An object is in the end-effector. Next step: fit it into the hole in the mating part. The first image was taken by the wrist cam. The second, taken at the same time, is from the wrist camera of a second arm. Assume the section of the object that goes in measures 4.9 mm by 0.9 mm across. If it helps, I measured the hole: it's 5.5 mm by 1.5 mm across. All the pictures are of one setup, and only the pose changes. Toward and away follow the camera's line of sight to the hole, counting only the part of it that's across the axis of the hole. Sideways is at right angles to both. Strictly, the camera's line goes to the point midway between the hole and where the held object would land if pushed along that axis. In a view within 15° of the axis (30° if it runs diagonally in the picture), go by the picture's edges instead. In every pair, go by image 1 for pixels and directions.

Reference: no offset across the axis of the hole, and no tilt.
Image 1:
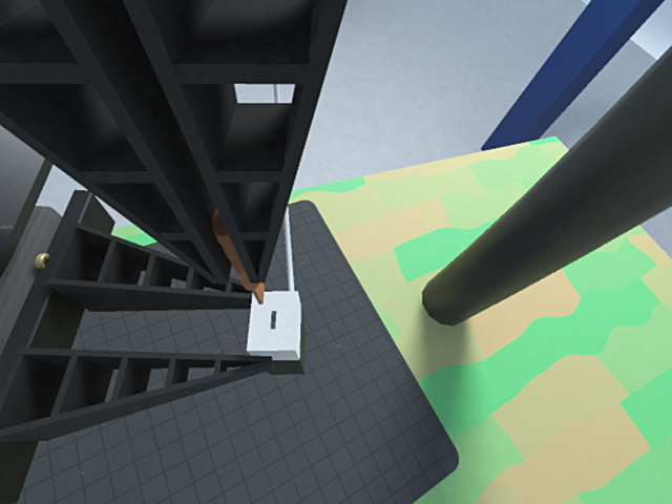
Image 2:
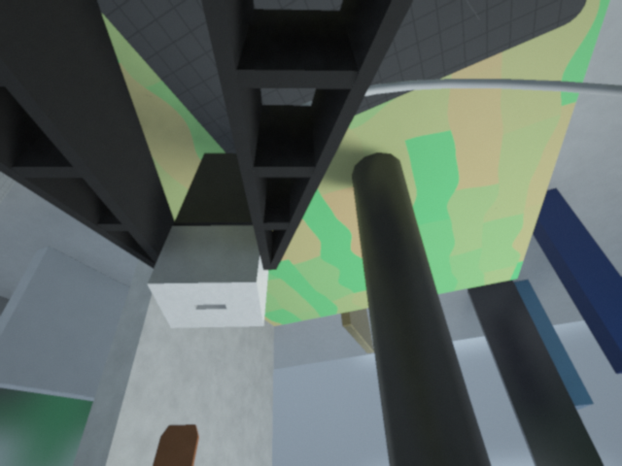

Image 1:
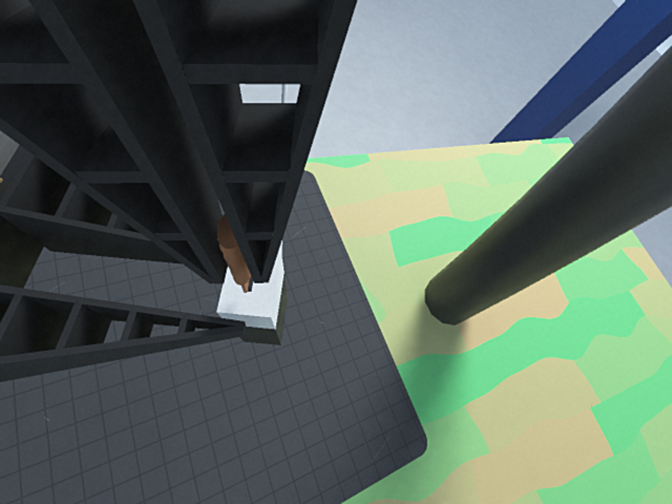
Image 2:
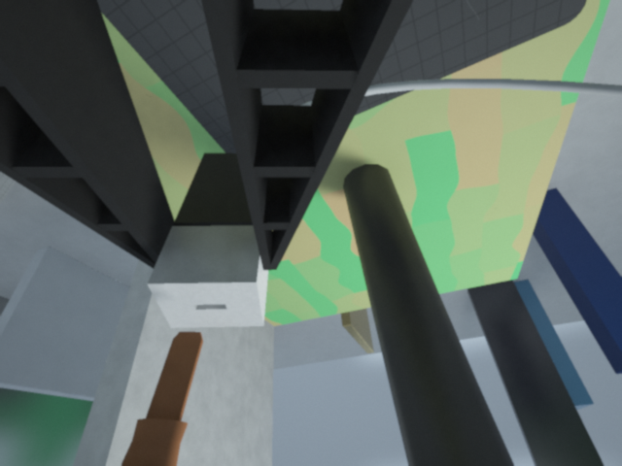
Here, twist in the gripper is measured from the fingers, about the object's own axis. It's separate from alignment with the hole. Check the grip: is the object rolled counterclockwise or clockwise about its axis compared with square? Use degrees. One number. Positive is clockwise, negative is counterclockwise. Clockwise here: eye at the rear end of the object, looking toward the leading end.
2.3
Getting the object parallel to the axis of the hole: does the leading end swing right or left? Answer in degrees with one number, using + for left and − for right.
-2.1
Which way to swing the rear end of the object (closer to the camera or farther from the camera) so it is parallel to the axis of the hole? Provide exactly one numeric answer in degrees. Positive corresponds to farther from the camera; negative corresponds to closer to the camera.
6.3
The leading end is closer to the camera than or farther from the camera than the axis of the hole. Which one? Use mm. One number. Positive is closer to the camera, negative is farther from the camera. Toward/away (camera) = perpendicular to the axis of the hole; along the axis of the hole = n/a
2.1
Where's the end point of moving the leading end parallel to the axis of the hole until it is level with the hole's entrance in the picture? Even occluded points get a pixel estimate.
x=249, y=290
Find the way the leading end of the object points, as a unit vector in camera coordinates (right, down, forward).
[-0.17, 0.34, 0.92]

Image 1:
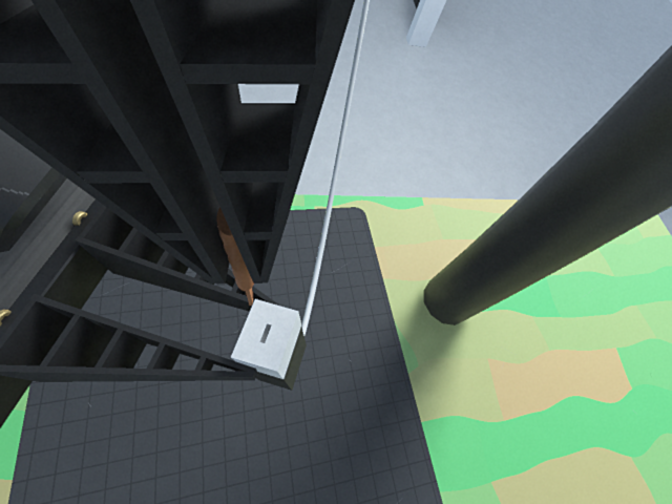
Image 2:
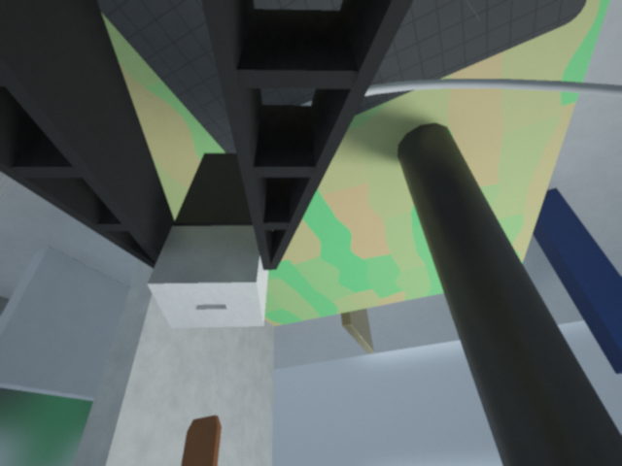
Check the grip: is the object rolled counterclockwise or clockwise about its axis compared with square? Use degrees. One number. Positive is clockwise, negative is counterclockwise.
-9.6
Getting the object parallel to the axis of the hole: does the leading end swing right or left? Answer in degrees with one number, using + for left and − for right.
-4.9
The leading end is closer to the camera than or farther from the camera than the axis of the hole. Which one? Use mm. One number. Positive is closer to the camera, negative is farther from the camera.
-3.7
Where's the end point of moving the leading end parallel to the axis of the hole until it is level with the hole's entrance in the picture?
x=263, y=320
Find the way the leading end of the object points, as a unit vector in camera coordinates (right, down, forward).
[-0.12, 0.49, 0.87]

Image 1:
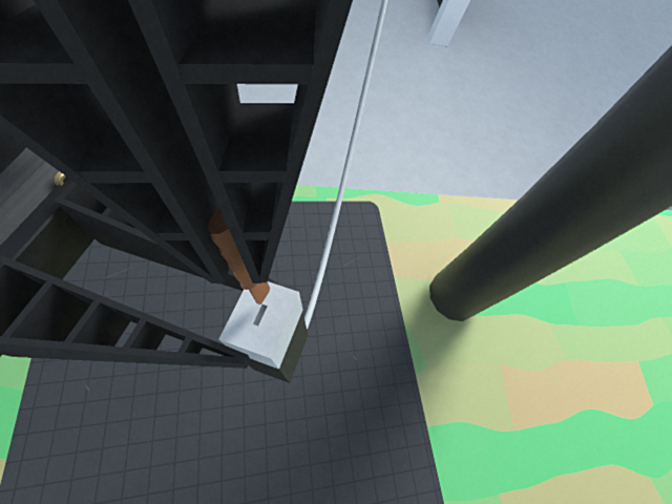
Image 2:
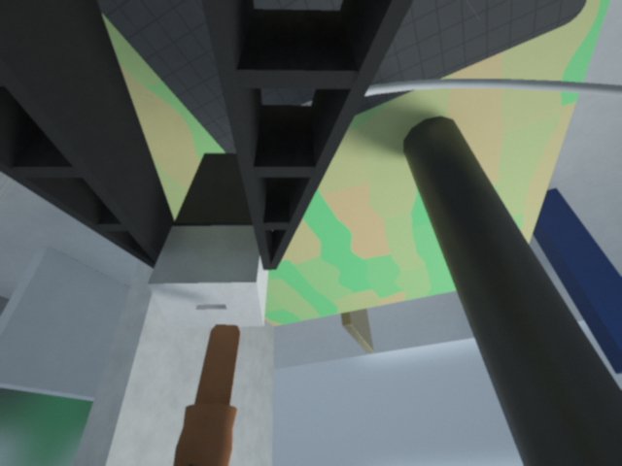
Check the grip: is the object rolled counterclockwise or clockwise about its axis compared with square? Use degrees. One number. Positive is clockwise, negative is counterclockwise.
27.7
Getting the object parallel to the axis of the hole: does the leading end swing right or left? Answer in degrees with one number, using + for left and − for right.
0.5
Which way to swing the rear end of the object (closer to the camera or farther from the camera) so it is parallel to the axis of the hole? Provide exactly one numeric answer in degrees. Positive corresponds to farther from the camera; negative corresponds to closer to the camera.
-0.6
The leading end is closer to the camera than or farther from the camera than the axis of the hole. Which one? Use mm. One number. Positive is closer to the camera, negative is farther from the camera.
-2.1
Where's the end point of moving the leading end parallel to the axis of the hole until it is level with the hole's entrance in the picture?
x=266, y=302
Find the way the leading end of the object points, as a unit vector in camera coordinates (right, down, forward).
[0.00, 0.49, 0.87]
